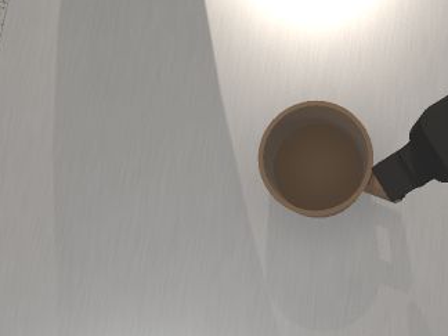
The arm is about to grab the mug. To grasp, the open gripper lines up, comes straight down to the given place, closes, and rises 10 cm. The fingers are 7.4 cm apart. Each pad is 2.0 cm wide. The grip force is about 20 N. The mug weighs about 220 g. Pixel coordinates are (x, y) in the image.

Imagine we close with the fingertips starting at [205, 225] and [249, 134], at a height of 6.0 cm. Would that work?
No.
